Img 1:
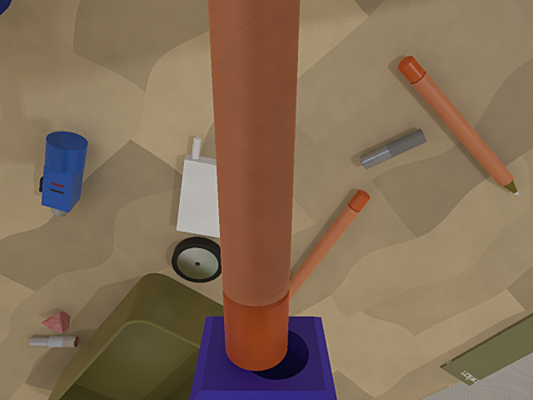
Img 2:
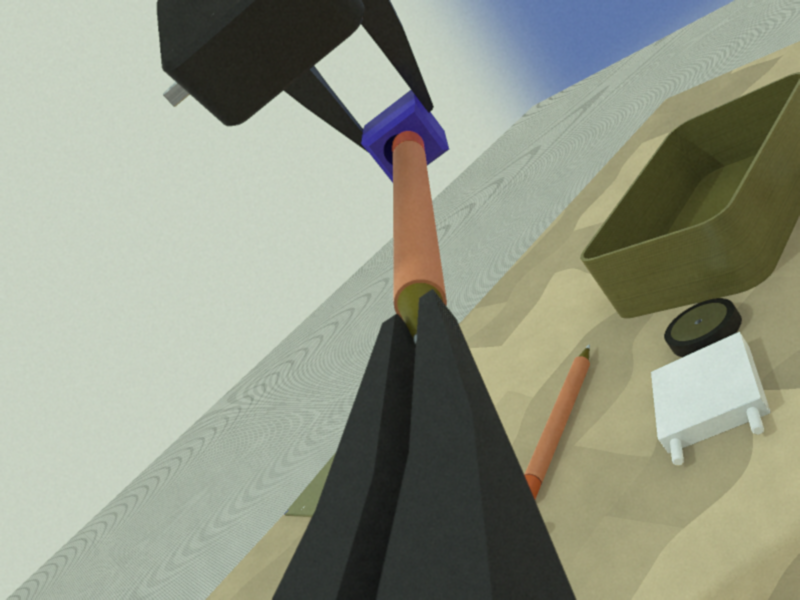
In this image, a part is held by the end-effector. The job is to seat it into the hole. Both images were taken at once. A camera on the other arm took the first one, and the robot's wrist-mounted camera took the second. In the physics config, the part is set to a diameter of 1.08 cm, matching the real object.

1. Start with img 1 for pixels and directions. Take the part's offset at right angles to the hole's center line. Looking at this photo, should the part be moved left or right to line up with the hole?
It should be moved right.
